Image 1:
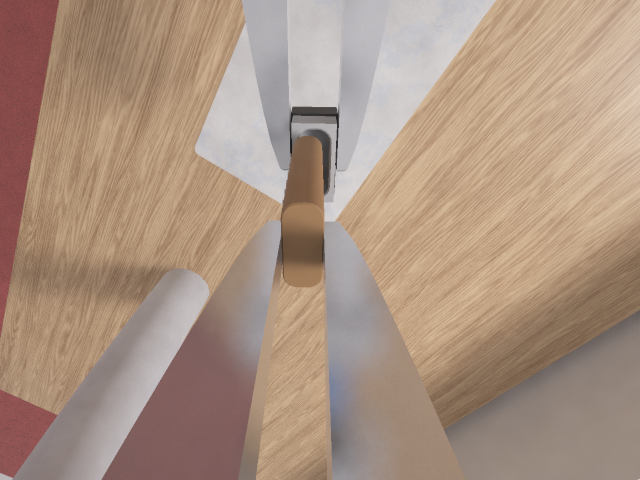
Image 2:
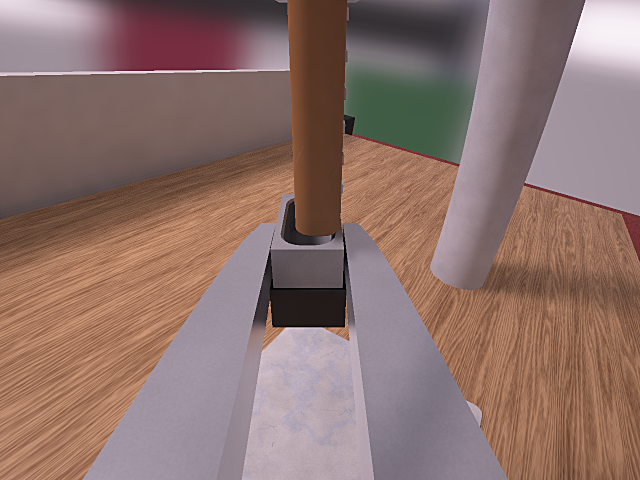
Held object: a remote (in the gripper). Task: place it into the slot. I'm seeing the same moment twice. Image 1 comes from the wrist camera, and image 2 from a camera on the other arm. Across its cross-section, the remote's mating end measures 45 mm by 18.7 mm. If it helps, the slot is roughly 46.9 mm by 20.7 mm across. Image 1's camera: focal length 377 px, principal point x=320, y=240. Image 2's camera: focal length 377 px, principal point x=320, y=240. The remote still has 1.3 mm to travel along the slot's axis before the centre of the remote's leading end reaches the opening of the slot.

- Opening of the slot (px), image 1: x=313, y=165
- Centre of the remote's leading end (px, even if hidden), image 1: x=307, y=169
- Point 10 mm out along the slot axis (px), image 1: x=313, y=170
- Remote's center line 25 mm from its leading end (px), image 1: x=306, y=184
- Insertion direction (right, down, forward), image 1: [-0.01, -0.53, 0.85]
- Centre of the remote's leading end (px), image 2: x=318, y=212
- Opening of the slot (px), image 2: x=309, y=217
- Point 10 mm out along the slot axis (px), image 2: x=308, y=197
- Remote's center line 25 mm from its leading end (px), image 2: x=317, y=159
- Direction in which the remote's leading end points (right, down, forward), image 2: [0.00, 0.86, 0.50]
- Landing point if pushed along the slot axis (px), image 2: x=318, y=215
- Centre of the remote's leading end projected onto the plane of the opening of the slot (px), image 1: x=307, y=168

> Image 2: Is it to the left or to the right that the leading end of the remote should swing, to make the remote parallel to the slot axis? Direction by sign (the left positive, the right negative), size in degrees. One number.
0

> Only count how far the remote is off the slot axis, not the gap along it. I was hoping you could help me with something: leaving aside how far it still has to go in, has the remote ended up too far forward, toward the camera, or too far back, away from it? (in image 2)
back

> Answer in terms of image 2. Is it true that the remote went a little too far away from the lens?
Yes

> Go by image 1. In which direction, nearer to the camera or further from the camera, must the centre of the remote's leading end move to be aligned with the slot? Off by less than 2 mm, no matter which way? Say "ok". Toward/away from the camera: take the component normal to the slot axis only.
Nearer

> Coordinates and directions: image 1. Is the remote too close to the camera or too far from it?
Too far
